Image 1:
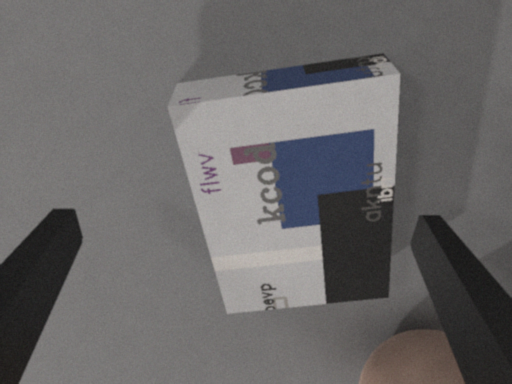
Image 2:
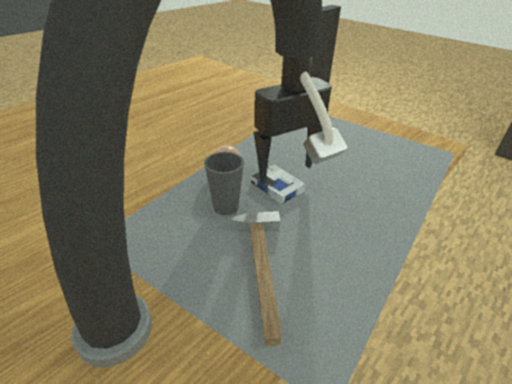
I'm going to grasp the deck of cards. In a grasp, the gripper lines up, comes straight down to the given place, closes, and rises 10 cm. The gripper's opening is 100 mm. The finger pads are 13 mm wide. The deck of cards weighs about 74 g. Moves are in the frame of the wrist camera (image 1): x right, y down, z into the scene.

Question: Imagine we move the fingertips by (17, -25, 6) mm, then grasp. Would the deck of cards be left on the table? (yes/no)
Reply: no

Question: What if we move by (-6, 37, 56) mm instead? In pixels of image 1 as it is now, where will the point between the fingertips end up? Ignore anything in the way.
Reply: (235, 302)
